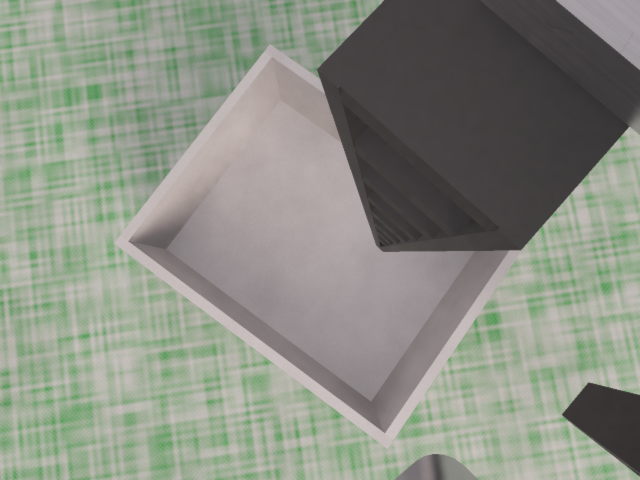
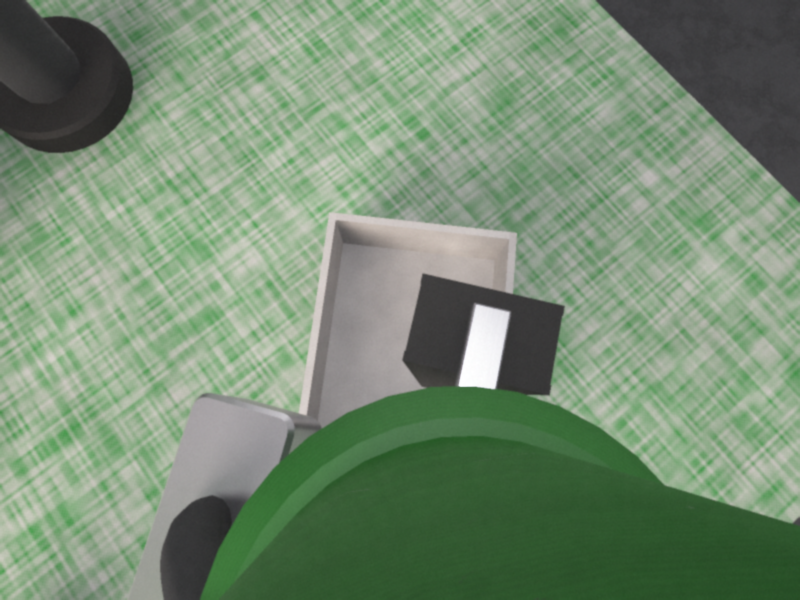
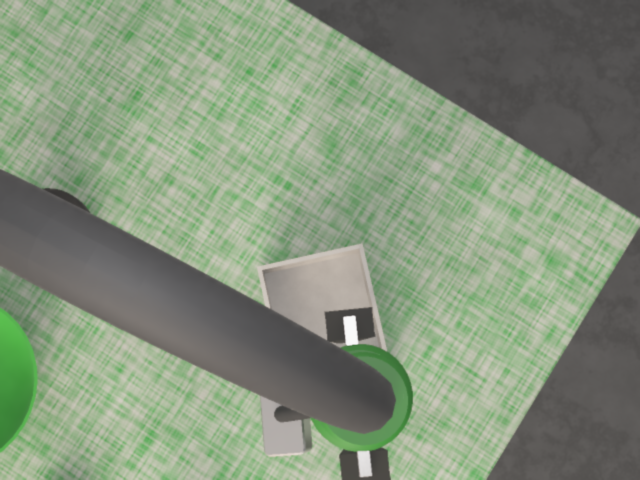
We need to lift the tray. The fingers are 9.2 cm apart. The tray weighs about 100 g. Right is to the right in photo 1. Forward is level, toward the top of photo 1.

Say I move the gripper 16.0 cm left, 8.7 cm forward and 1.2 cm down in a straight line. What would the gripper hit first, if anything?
The tray
